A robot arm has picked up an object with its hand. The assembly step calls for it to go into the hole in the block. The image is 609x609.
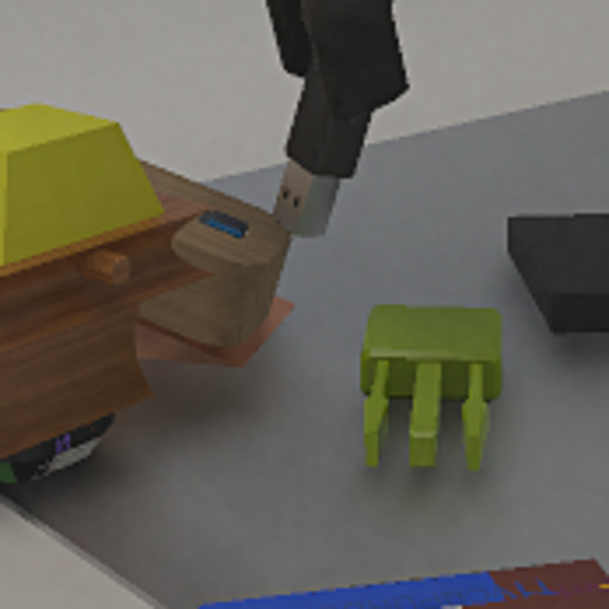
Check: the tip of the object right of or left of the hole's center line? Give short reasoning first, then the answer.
Leading end at (299, 228), hole at (225, 223)
Gap along the axis ≈ 3.1 mm
Pushed straight in, it lands at (294, 244)
Its miss has a component of 72.1 px right
Scale that way ≈ 5.65 px/mm
Offset = 72.1 / 5.65 = 12.8 mm
So: Right
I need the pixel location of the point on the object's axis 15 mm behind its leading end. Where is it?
(323, 149)
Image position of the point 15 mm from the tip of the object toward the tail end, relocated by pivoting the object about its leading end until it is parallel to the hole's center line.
(323, 151)
